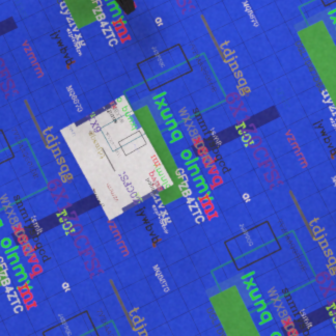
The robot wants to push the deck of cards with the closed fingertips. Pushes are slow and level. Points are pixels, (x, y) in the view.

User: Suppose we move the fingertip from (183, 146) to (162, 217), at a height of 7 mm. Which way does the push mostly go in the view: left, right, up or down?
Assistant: down

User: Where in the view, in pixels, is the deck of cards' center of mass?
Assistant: (117, 157)

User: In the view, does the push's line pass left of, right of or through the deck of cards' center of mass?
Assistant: Right of it

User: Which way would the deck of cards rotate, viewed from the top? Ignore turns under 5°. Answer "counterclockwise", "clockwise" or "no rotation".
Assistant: clockwise
